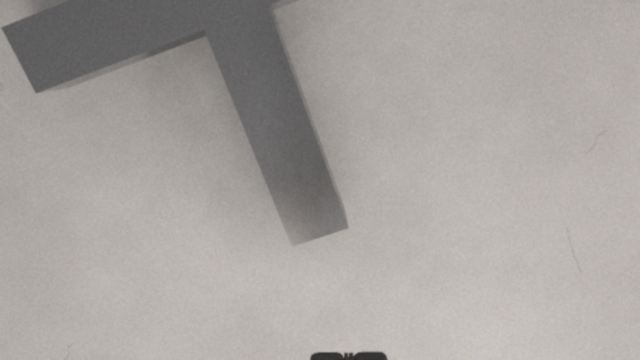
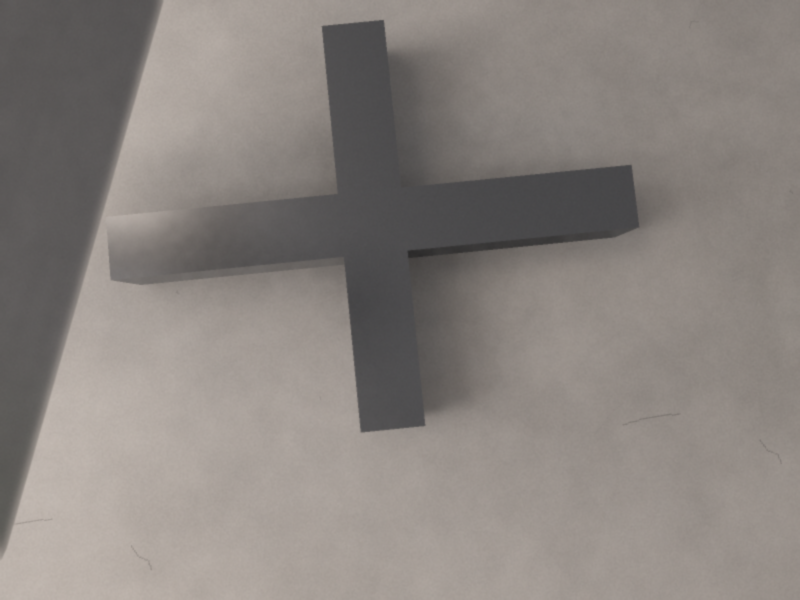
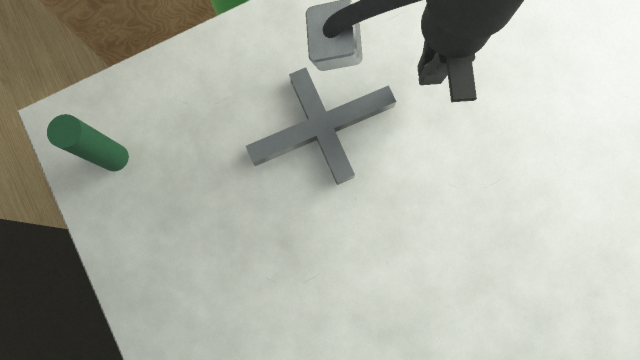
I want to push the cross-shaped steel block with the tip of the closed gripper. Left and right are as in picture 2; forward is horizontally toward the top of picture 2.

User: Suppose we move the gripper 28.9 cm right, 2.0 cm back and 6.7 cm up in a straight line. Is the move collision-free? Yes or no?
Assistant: Yes
